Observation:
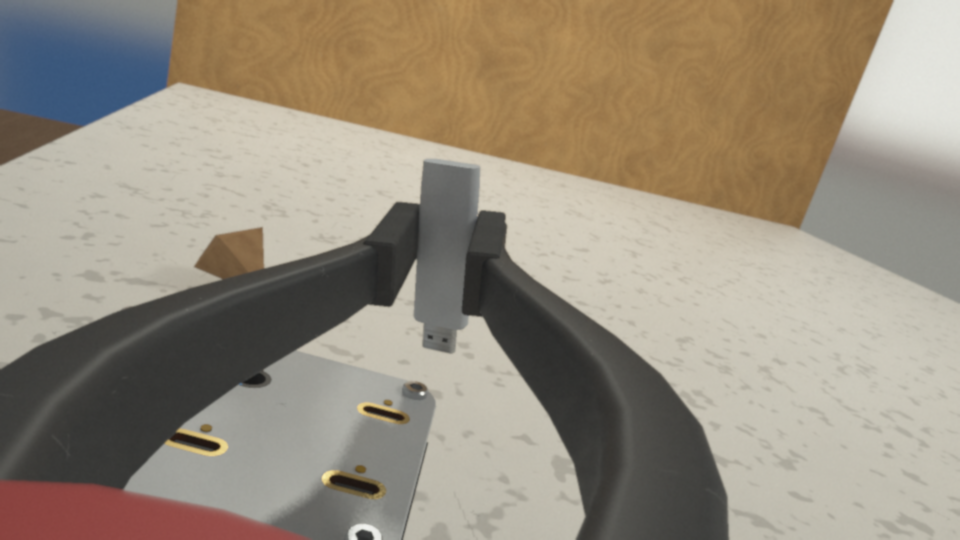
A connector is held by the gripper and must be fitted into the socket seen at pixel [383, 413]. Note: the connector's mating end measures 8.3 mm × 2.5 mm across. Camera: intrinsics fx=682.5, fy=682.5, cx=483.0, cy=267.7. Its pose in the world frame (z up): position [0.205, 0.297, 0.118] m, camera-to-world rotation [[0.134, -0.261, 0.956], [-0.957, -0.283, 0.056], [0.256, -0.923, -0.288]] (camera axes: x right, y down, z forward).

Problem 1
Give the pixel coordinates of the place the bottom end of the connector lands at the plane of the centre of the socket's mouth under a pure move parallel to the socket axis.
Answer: (431, 376)
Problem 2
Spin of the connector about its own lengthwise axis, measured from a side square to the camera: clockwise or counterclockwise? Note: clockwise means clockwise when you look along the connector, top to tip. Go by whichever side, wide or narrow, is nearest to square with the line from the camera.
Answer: Clockwise
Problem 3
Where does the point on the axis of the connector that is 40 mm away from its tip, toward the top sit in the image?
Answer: (450, 183)
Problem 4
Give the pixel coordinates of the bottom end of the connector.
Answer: (438, 349)
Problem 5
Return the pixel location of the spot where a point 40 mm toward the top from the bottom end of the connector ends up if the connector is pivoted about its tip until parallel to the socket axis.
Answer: (481, 186)
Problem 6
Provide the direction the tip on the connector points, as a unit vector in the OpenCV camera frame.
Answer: [-0.09, 0.94, 0.34]
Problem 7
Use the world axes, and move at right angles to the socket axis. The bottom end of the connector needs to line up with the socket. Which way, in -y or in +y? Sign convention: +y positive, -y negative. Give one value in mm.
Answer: +6
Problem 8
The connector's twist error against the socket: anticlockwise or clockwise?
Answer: The twist error is clockwise.
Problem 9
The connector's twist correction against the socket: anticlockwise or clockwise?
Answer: The twist correction is anticlockwise.
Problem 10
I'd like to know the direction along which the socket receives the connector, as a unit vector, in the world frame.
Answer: [0.00, 0.00, -1.00]
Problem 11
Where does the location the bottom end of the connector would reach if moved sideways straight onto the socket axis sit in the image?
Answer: (391, 382)
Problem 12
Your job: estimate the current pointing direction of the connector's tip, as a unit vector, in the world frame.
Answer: [0.06, -0.16, -0.98]
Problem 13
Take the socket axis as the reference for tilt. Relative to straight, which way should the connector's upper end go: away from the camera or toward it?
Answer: Its upper end should go away from the camera.
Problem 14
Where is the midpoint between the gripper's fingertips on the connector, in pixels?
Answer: (448, 233)
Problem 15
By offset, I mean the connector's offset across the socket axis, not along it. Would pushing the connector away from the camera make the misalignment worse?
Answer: Yes
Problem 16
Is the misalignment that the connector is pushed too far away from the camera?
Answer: Yes
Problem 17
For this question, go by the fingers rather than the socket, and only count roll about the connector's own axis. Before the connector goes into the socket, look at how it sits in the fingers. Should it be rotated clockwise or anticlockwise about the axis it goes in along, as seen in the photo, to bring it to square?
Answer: It should be rotated anticlockwise.
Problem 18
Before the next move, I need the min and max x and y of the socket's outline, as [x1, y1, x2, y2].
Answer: [362, 405, 404, 421]
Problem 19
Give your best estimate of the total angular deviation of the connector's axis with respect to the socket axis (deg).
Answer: 10°
